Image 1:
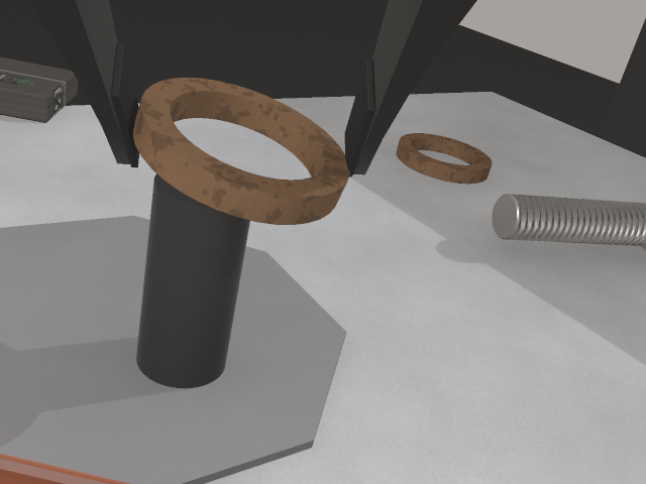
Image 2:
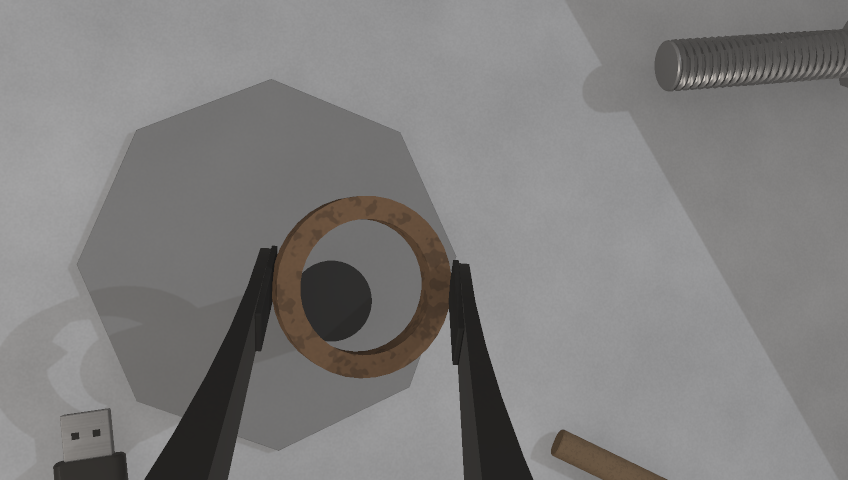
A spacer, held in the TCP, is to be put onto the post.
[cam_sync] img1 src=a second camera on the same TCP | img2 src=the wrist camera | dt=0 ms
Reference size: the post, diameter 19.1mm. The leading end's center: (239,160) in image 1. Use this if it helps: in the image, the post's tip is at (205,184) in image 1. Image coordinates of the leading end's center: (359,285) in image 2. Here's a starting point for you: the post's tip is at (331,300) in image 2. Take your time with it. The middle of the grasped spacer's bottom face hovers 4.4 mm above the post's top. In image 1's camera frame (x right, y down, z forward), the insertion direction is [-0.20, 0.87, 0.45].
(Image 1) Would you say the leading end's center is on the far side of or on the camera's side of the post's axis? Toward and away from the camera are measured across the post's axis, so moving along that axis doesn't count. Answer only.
Far side
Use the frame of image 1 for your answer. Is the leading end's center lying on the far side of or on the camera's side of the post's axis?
Far side
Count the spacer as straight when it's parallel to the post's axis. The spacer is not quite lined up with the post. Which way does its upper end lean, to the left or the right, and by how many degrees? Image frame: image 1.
To the right, 10°
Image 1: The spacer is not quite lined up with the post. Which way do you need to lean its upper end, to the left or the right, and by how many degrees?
To the left, 10°
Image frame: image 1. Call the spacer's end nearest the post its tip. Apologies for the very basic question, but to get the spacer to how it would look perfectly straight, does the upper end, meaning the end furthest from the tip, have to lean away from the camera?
Yes
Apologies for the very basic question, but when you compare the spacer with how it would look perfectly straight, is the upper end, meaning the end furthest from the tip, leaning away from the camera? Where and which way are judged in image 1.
No
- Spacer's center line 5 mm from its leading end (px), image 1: (247,138)
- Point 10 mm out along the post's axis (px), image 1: (212,135)
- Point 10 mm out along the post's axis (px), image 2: (335,298)
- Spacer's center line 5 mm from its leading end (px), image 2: (365,286)
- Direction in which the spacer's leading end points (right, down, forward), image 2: [-0.36, -0.01, 0.93]
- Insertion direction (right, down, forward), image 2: [-0.19, 0.11, 0.97]
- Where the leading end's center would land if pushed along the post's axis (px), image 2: (357,286)
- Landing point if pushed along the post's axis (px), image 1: (236,181)
